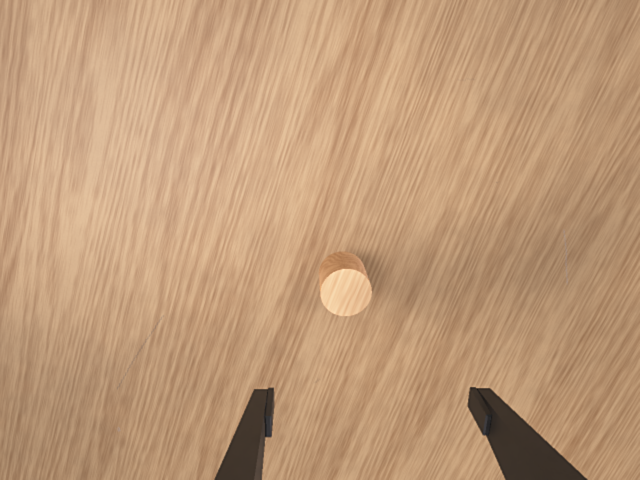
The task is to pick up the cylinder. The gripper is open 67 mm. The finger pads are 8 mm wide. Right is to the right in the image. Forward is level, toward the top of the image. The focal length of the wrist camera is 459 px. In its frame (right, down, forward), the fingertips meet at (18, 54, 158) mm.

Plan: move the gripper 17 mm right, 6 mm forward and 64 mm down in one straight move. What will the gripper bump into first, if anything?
Nothing

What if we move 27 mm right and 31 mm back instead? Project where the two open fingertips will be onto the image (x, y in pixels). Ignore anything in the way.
(352, 466) and (532, 464)

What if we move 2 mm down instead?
(274, 392) and (465, 392)

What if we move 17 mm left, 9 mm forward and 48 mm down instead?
(241, 310) and (394, 310)

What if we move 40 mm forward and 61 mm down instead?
(280, 232) and (430, 233)

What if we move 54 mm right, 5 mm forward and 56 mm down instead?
(400, 308) and (542, 308)

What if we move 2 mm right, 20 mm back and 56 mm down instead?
(286, 357) and (427, 357)

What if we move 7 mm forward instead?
(273, 378) and (470, 377)
